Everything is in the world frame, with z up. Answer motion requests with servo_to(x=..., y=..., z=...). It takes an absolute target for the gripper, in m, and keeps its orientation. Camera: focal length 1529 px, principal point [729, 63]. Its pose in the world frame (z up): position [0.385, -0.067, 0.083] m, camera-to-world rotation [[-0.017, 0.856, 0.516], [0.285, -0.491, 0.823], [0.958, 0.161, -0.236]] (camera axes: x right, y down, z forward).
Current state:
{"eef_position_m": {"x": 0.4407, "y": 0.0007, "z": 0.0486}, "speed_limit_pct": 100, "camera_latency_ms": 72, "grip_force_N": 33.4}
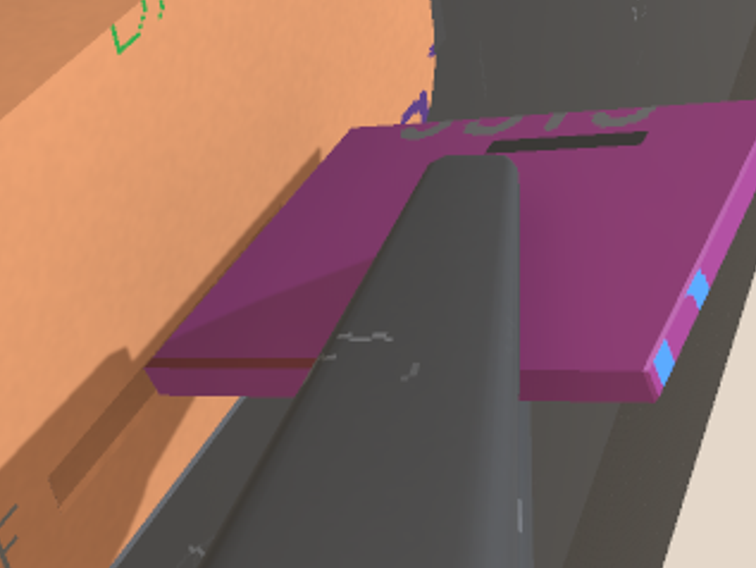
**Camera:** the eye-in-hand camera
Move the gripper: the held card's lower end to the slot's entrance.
servo_to(x=0.4433, y=-0.0058, z=0.0469)

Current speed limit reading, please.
100%

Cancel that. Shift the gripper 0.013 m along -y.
servo_to(x=0.4407, y=-0.0123, z=0.0486)
